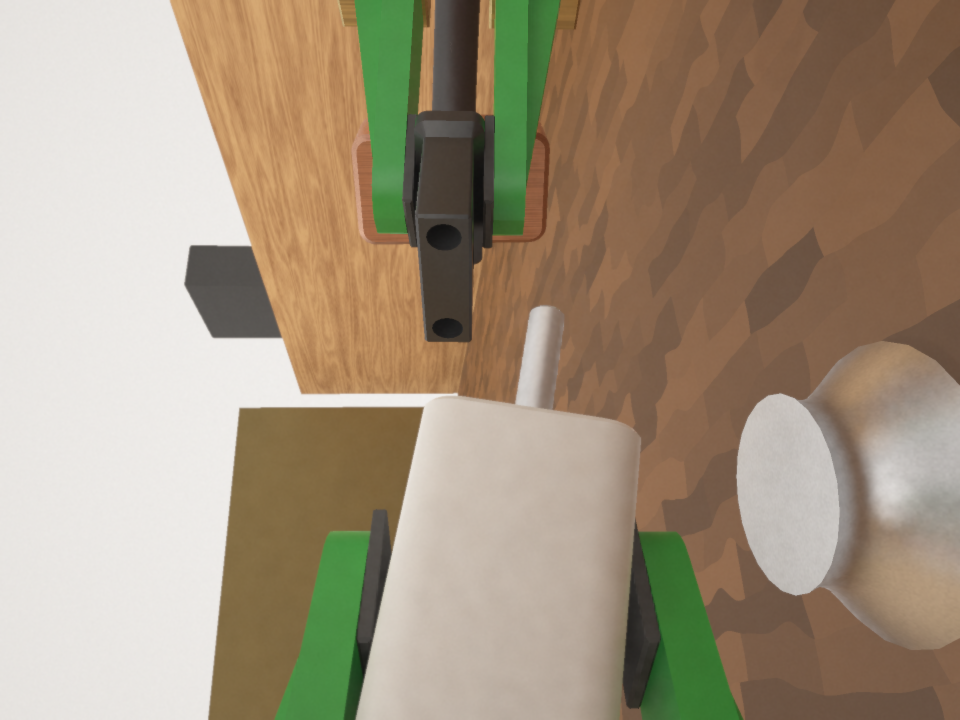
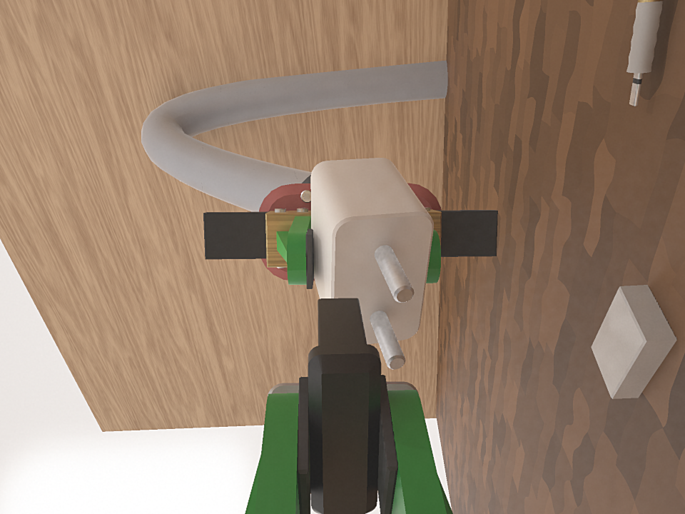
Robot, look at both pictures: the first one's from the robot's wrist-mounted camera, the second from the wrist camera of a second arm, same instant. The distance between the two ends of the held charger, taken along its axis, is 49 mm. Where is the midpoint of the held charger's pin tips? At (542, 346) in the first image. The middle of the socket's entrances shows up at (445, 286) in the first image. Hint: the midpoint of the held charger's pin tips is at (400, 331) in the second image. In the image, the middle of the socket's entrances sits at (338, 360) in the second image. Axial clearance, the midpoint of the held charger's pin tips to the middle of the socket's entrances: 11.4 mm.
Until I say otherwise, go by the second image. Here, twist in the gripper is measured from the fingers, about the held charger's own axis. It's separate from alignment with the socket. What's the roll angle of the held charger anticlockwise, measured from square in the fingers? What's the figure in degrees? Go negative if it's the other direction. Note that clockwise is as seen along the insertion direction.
1

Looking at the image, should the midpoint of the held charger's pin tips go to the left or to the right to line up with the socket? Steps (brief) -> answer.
Tip at (400, 331), socket at (338, 360)
Gap along the axis ≈ 11.4 mm
Pushed straight in, it lands at (409, 360)
Its miss has a component of 70.0 px to the right
Scale that way ≈ 5.22 px/mm
Offset = 70.0 / 5.22 = 13.4 mm
Final answer: left

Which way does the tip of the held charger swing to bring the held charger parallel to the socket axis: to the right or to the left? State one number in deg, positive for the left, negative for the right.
6

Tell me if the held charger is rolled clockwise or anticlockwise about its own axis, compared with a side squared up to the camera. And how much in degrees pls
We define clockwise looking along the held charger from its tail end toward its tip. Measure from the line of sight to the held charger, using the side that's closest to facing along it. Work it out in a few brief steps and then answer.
Across its tip, its midline runs from (391, 332) to (409, 330)
Square to the camera, that would run from (391, 335) to (409, 327)
So it's rolled about 23° anticlockwise
Final answer: anticlockwise, 23°

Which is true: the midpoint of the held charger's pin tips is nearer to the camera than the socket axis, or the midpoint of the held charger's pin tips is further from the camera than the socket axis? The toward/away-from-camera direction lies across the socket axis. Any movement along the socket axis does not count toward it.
further

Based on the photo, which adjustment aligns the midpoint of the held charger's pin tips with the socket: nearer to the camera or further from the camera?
nearer

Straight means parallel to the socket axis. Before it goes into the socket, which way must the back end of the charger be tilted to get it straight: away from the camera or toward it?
The back end must be tilted 14° away from the camera.
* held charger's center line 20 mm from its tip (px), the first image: (521, 487)
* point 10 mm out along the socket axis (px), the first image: (442, 338)
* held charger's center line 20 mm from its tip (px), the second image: (376, 277)
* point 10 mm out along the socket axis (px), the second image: (336, 334)
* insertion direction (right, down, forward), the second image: [0.05, 0.34, -0.94]
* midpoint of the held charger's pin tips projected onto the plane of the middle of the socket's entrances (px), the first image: (539, 286)

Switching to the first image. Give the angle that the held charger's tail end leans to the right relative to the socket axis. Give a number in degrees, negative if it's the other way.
-9

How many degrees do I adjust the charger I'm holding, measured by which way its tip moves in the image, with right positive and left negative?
-9°
